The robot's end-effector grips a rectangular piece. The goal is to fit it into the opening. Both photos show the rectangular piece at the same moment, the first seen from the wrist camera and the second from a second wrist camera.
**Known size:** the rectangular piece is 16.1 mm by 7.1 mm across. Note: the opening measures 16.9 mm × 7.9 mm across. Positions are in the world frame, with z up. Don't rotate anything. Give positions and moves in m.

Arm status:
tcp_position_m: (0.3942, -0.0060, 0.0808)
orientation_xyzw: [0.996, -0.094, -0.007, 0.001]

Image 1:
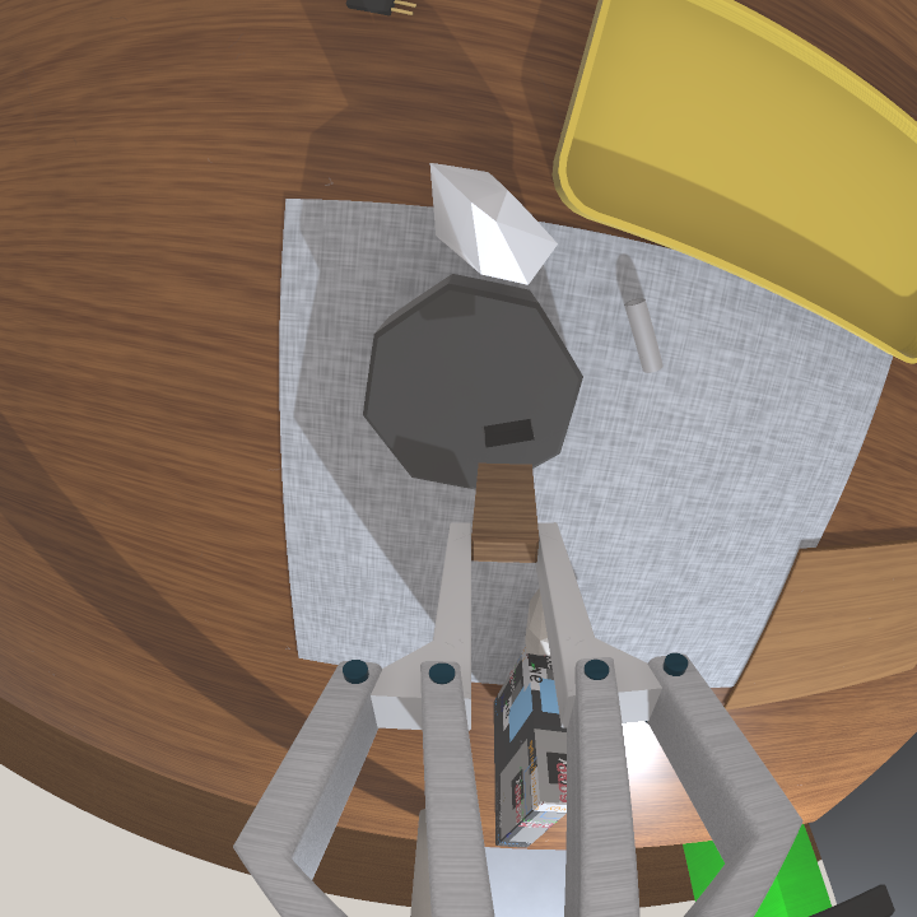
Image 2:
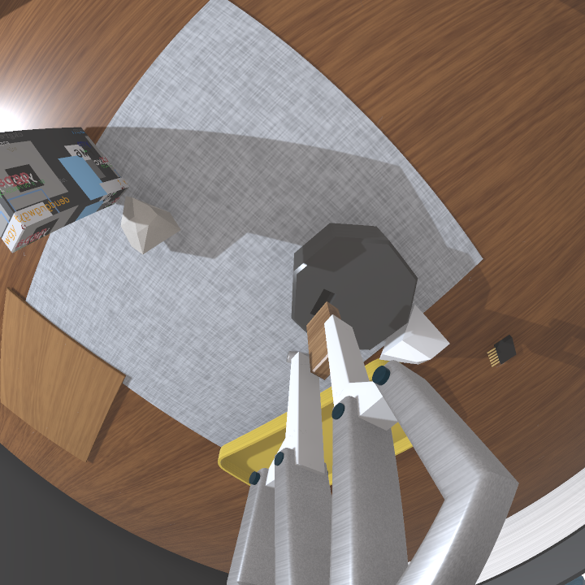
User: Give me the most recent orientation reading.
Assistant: [0.996, -0.094, -0.007, 0.001]
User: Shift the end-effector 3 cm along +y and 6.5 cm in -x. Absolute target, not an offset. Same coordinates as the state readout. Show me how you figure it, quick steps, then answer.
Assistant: Now at (0.3942, -0.0060, 0.0808)
Move by (-0.0650, 0.0300, 0.0000)
x: 0.3942 - 0.0650 = 0.3292
y: -0.0060 + 0.0300 = 0.0240
z: 0.0808 + 0.0000 = 0.0808
Answer: (0.3292, 0.0240, 0.0808)
